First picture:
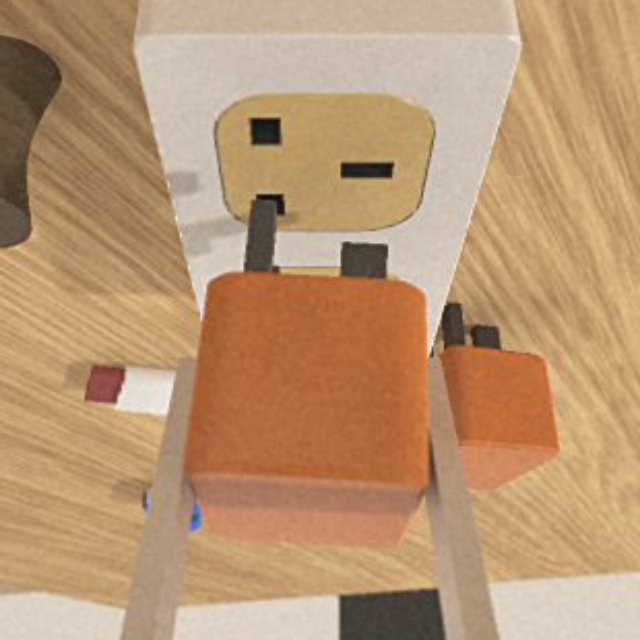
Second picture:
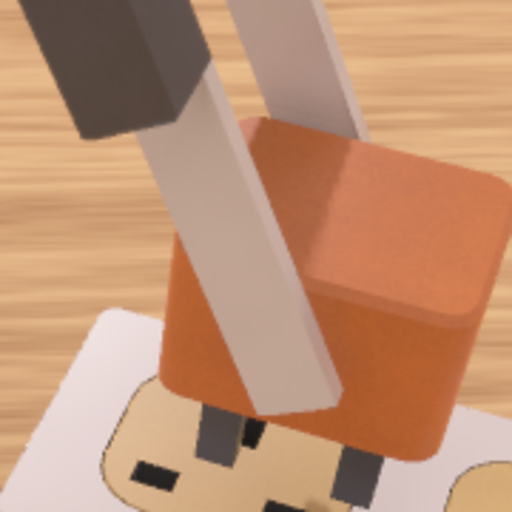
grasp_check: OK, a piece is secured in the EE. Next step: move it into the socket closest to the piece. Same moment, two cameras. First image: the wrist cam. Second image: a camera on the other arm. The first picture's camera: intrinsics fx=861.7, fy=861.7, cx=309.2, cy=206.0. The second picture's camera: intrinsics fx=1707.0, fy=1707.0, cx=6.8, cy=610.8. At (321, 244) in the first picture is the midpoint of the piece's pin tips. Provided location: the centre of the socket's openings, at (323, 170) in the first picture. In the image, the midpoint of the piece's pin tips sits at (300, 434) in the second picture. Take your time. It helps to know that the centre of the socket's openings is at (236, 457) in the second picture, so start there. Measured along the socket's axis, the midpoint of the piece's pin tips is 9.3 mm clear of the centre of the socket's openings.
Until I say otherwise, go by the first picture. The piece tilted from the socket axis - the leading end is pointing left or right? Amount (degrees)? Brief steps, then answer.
Leading end at (321, 244)
30 mm back along its center line: (311, 410)
If it were straight, that would be at (323, 410)
The difference has a component of 12.0 px left
At about 6.37 px/mm, that's 12.0 / 6.37 = 1.9 mm
Its back end leans asin(1.9 / 30) = 4° that way, so its leading end points right
Answer: right, 4 degrees
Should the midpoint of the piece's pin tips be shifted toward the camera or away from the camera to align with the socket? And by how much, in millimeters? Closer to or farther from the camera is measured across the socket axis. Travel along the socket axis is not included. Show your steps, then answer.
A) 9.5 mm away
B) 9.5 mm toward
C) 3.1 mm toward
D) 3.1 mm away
The first picture: leading end at (321, 244), socket at (323, 170)
The second picture: leading end at (300, 434), socket at (236, 457)
Let g be the gap along the axis, d the offset away from the first picture's camera, and s the offset to the right in the first picture
s ≈ -0.5 mm
In the first picture it looks 13.0 mm out along the axis: 0.82 g + 0.57 d = 13.0
In the second picture it looks 9.3 mm across the axis (right is positive): 0.99 d + 0.13 s = 9.3
Solving: g = 9.3 mm, d = 9.5 mm
Answer: B
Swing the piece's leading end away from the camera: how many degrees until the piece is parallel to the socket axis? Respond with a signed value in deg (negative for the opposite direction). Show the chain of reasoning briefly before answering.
If it were straight, the piece would be seen about 60° from end-on
It's seen about 60° from end-on
Its back end leans 60 - 60 = 0°
Answer: 0
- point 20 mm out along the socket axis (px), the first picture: (324, 273)
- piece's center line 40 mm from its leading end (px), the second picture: (343, 243)
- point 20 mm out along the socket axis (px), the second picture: (254, 367)
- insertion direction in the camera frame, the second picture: [-0.04, 0.64, 0.77]
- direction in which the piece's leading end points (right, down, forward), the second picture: [-0.01, 0.59, 0.81]
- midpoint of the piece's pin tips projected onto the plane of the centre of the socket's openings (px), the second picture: (290, 475)
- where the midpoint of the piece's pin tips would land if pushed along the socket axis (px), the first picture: (320, 200)
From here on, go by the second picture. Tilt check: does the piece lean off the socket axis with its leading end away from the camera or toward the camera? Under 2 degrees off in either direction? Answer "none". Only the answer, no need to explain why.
away
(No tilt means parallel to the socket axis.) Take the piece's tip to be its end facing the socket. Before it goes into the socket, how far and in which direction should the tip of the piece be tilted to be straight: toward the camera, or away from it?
4° toward the camera
